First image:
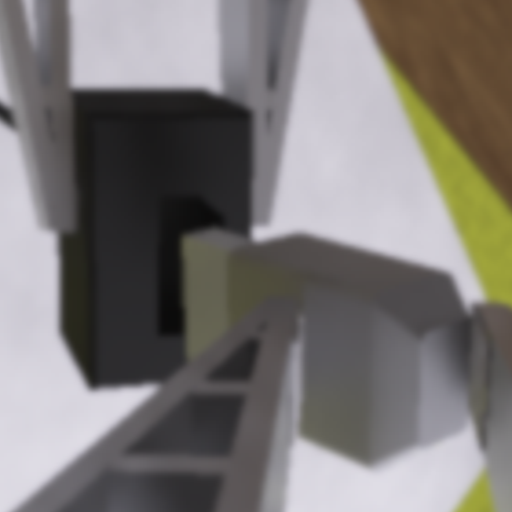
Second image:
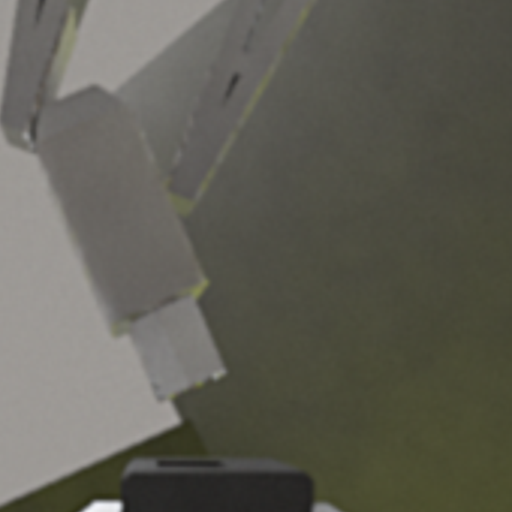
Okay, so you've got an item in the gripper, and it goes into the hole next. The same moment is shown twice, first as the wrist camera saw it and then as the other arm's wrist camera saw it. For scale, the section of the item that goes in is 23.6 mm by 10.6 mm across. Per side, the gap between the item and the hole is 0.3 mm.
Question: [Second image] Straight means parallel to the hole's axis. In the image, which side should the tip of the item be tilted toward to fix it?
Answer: Left
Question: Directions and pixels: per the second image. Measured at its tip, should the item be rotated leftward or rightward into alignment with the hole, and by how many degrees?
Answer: Leftward, 24°
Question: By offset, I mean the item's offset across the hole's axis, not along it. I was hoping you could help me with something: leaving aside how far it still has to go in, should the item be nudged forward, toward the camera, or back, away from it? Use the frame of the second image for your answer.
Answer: forward
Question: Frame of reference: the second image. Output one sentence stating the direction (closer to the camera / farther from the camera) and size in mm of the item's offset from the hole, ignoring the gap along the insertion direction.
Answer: The item is 2.6 mm farther from the camera.
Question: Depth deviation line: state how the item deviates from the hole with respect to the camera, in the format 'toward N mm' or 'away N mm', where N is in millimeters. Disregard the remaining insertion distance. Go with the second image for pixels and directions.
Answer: away 2.6 mm
